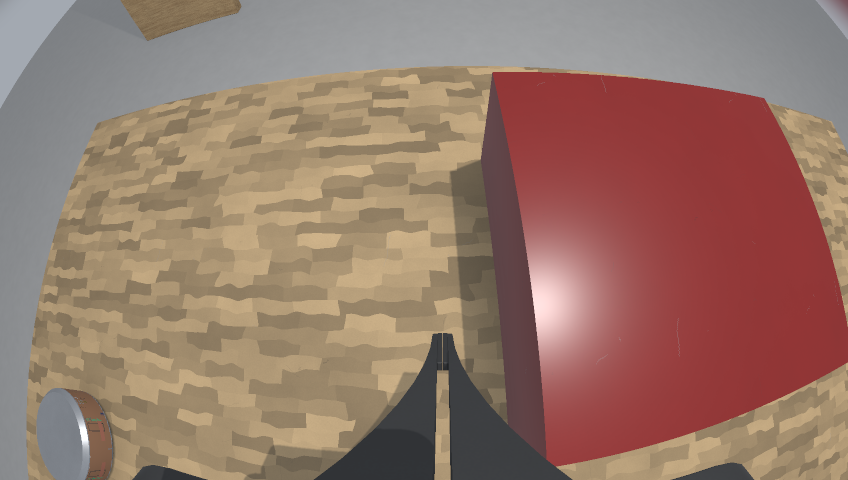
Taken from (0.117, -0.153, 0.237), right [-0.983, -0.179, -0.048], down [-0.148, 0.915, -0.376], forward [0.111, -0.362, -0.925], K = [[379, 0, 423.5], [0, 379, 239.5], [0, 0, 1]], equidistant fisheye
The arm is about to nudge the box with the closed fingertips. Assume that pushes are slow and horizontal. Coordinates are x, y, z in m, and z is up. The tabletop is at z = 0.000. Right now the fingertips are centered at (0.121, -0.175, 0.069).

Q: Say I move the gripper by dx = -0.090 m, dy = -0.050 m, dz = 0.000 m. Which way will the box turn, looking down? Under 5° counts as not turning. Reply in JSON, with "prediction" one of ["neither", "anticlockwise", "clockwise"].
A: {"prediction": "neither"}

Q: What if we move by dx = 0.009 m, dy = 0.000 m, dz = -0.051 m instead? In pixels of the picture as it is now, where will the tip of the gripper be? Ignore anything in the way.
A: (427, 345)

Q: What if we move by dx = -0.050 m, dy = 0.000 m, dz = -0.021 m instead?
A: (541, 356)

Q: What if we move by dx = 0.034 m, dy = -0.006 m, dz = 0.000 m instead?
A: (371, 311)
